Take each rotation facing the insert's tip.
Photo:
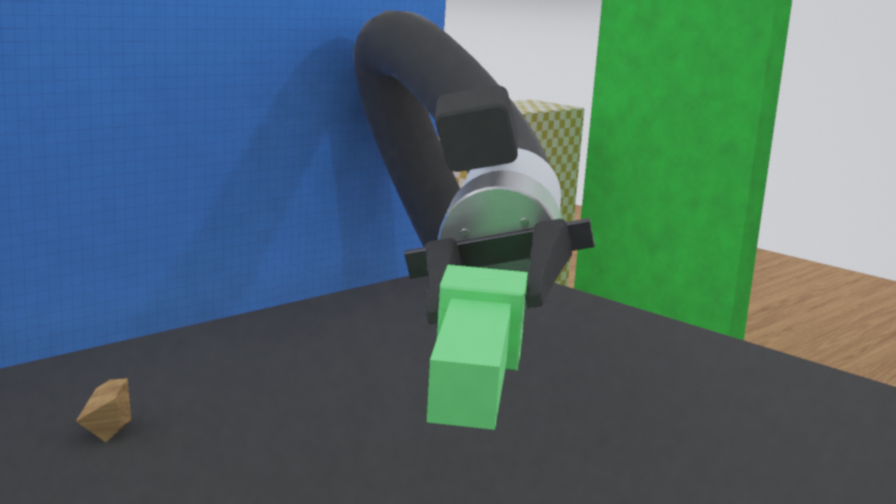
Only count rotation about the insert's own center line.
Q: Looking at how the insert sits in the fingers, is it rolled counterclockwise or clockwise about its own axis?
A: clockwise

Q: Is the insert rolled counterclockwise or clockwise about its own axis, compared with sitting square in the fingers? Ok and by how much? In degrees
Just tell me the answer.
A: clockwise, 15.7 deg
